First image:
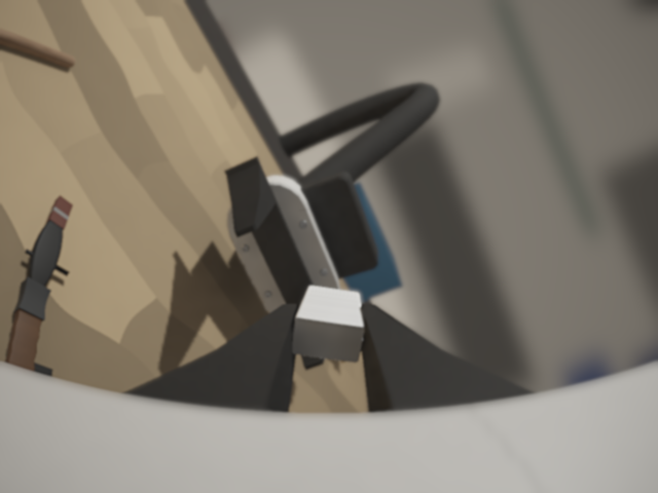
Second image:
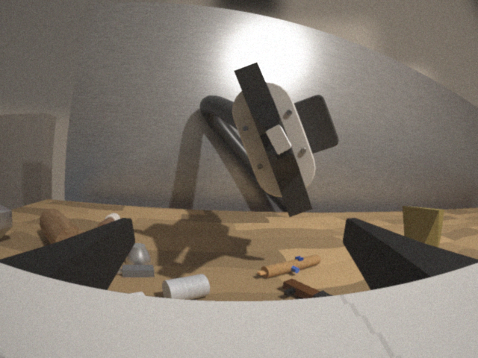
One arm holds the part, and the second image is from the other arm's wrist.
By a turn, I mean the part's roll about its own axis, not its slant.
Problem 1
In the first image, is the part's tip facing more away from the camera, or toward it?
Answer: away

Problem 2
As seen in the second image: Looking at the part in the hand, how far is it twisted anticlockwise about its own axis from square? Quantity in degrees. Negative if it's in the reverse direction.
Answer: +8

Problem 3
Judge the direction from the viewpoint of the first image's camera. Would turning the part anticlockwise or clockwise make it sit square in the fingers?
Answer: anticlockwise

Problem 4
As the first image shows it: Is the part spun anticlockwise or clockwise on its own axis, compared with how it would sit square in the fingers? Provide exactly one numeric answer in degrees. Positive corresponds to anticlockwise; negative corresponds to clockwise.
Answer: -8
